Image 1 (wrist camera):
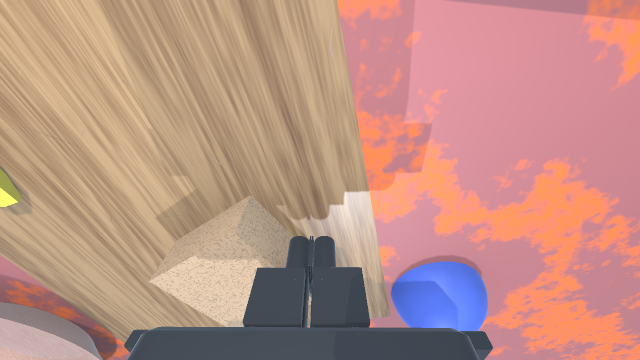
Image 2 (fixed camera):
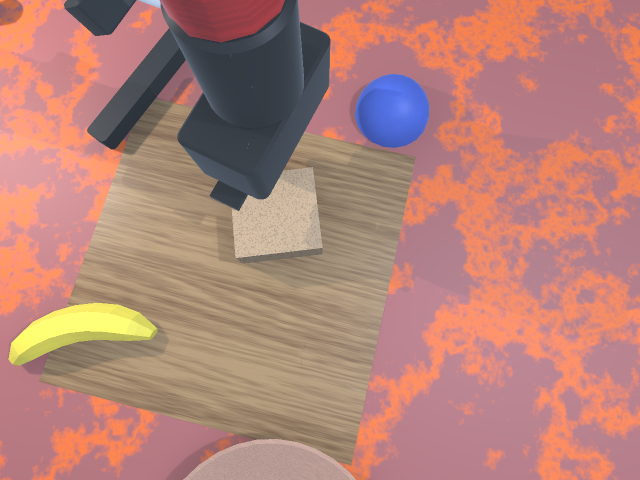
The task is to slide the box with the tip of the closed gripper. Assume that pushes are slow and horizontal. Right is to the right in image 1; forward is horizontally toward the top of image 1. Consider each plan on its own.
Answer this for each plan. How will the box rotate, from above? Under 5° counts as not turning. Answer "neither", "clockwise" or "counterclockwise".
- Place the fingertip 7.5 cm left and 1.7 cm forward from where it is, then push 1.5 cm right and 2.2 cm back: neither
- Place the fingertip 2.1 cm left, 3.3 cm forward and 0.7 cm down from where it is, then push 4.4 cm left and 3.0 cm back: counterclockwise
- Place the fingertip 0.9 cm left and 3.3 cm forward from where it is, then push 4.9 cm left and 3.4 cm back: counterclockwise
